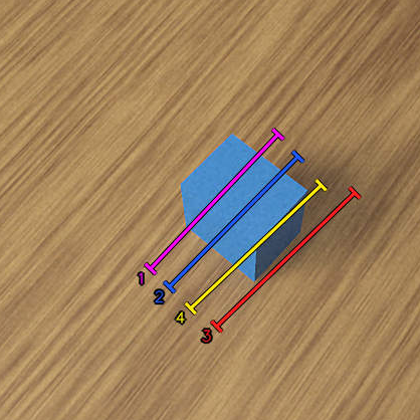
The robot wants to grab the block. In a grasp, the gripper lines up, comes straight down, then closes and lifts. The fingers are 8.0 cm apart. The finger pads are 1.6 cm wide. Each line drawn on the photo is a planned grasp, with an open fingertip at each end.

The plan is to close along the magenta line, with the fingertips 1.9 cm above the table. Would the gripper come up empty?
No
